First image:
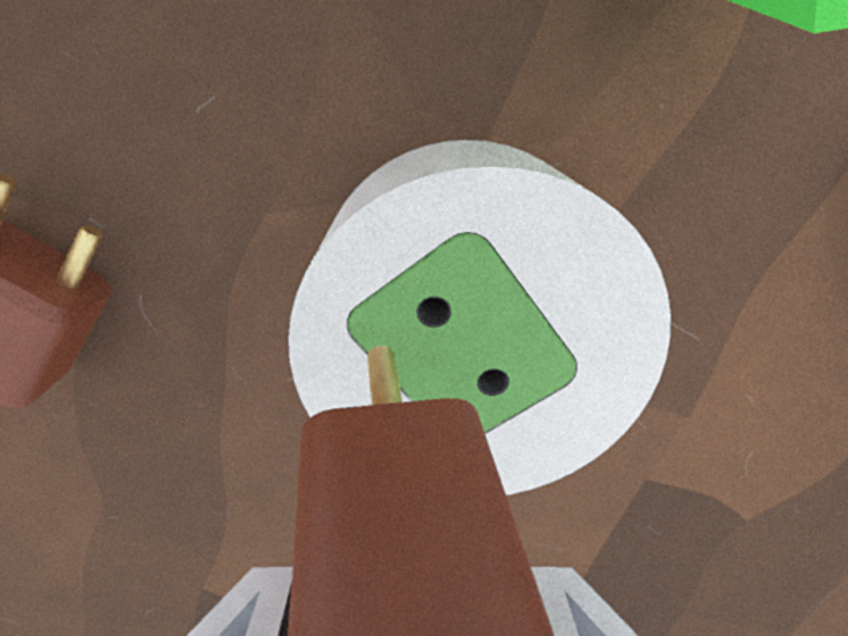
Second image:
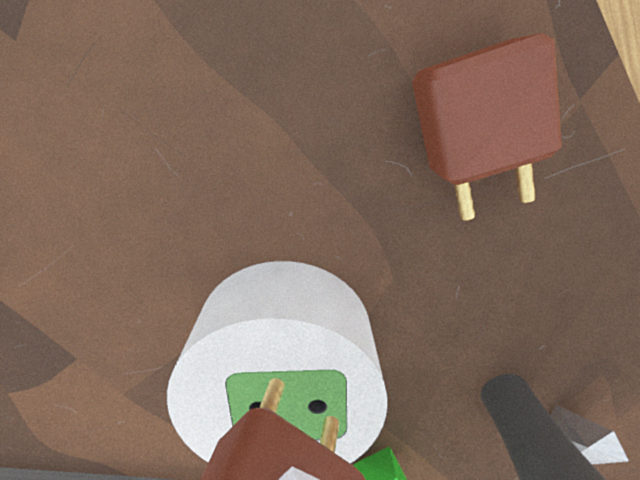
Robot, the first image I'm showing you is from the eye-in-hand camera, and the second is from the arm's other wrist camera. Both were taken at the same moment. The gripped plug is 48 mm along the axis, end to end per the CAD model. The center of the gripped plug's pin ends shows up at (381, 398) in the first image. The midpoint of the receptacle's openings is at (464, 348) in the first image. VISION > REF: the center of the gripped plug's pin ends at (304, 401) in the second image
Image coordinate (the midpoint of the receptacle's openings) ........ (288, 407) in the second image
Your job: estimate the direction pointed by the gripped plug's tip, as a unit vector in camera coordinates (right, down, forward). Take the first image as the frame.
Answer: [-0.14, -0.54, 0.83]
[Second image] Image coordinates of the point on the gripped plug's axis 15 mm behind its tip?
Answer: (292, 452)
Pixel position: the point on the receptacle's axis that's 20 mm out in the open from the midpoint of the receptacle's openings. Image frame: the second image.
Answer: (283, 469)
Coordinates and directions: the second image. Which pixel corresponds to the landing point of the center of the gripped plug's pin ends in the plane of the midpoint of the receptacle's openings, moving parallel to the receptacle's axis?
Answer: (305, 373)
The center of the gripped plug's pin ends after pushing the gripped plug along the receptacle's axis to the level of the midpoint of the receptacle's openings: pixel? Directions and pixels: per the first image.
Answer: (385, 364)
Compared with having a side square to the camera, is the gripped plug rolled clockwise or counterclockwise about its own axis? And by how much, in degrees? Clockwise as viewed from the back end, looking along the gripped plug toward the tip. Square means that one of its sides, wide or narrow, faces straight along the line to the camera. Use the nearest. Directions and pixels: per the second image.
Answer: Clockwise, 25 degrees
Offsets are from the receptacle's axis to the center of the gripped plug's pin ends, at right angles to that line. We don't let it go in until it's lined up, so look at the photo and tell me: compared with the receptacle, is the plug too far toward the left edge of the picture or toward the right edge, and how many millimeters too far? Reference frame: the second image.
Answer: Toward the right edge, 5.0 mm
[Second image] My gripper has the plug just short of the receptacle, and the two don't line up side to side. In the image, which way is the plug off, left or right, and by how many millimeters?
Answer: Right, 5.0 mm
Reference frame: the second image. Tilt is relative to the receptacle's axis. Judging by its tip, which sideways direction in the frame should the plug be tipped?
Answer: Left
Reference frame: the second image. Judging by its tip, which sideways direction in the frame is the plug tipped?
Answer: Right
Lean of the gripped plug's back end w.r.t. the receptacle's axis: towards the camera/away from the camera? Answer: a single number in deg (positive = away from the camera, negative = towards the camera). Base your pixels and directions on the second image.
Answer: 2
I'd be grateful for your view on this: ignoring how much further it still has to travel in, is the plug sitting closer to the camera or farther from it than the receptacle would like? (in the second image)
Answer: closer
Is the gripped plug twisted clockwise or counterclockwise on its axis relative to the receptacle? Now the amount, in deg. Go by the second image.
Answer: Clockwise, 38 degrees
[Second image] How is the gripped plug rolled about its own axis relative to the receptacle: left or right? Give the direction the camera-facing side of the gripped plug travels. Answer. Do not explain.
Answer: Right
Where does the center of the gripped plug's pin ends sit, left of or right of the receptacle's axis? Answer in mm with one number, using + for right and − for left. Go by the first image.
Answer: -15.0
